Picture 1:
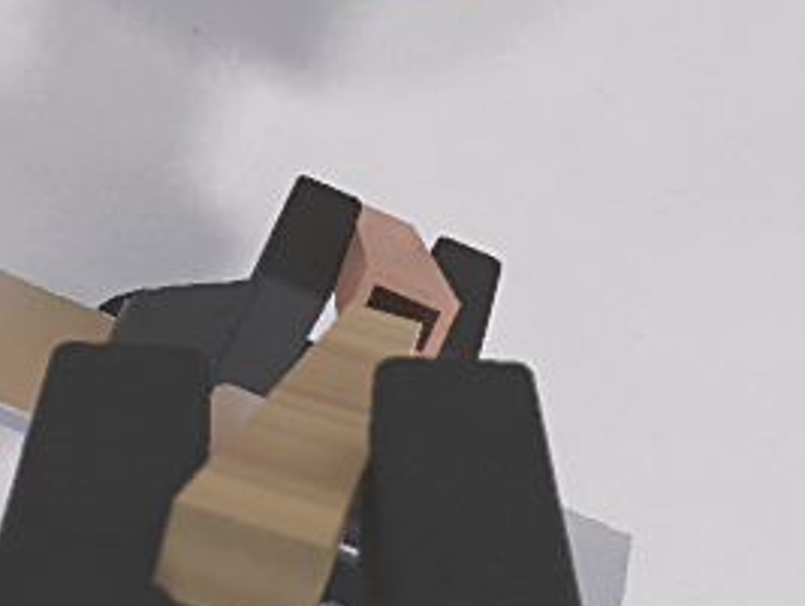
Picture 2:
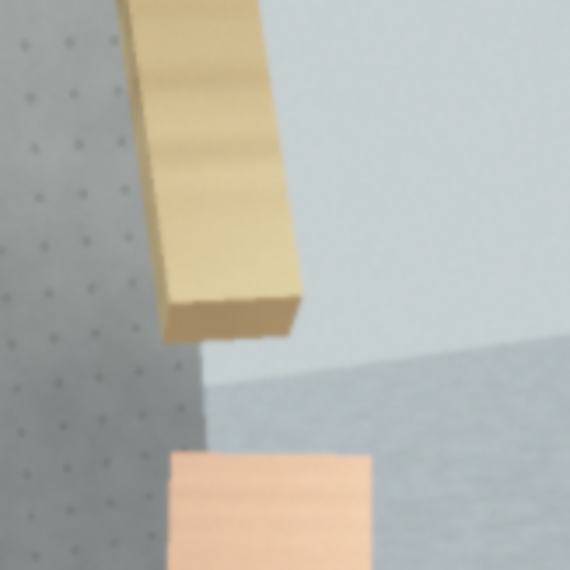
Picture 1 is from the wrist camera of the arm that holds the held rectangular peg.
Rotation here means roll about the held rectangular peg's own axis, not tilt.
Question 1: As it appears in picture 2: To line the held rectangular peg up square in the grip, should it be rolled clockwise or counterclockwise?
Clockwise
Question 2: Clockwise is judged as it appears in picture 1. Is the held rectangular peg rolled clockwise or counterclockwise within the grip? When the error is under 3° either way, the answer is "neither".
Clockwise
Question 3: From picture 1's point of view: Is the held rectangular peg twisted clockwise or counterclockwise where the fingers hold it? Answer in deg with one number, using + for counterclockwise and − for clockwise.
-12
